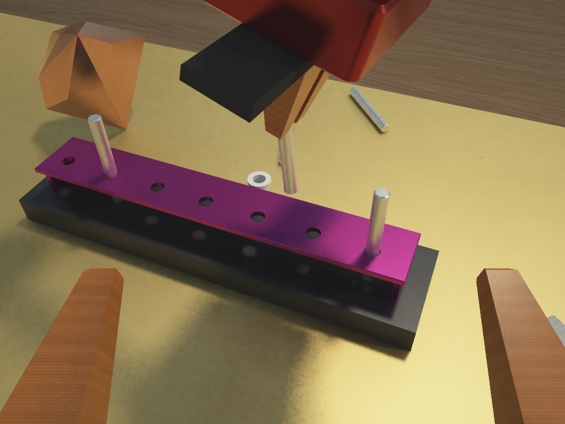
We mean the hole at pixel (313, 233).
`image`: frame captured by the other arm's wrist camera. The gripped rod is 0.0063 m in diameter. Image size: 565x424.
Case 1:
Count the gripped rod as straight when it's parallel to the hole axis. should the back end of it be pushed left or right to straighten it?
right
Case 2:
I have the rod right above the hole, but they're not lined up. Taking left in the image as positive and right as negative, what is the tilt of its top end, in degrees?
5°
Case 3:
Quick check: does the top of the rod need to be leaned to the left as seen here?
No.
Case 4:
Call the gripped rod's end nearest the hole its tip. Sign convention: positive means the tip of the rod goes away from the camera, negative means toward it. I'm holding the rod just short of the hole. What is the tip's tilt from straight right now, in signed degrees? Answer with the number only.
-2
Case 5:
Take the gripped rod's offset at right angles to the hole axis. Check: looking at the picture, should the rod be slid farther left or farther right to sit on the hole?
Farther right
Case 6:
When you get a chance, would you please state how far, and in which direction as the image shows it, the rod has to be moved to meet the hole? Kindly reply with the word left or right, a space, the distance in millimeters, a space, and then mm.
right 10.2 mm
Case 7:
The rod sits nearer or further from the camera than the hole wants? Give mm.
Further, 9.0 mm.
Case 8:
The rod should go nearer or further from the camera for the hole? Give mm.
Nearer, 9.0 mm.
